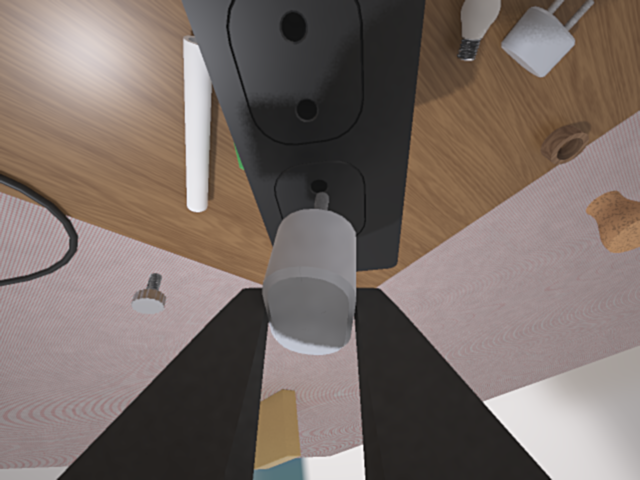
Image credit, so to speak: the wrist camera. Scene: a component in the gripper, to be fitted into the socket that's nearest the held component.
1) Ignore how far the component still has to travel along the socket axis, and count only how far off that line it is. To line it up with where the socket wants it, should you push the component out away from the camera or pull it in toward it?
Pull in

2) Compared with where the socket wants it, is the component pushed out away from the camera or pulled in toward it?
Pushed out

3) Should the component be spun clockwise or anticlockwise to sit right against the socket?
anticlockwise

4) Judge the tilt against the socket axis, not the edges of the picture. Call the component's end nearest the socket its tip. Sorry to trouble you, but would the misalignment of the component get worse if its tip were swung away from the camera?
Yes

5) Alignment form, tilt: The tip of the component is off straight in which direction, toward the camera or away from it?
The tip is off straight by 4° away from the camera.

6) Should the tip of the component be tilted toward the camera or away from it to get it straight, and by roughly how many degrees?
Toward the camera, 4°

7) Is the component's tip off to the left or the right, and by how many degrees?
The right, 6°

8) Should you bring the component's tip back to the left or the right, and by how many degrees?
The left, 6°

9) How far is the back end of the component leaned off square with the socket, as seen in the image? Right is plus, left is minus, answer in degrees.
-6°
